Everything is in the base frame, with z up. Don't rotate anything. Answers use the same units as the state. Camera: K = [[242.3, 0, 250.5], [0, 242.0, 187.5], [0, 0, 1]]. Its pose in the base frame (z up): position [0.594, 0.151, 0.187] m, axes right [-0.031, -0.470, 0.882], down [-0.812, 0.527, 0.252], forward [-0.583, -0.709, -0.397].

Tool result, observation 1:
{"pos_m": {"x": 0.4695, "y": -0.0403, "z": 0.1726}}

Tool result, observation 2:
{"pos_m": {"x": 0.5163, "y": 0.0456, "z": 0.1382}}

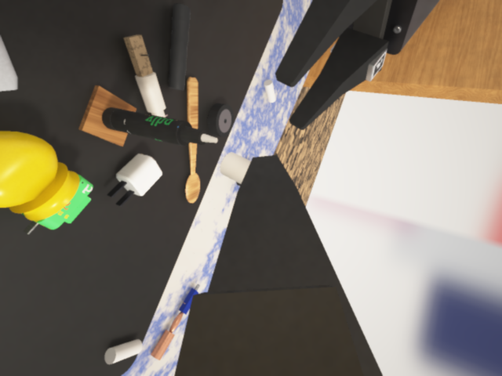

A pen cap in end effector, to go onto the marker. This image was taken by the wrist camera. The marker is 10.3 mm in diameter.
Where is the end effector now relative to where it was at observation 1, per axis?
{"x": 0.0468, "y": 0.0859, "z": -0.0344}
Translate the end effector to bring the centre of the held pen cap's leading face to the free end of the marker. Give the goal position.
{"x": 0.5247, "y": 0.0364, "z": 0.1249}
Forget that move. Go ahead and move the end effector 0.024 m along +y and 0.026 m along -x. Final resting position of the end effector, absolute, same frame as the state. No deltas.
{"x": 0.4903, "y": 0.0696, "z": 0.1382}
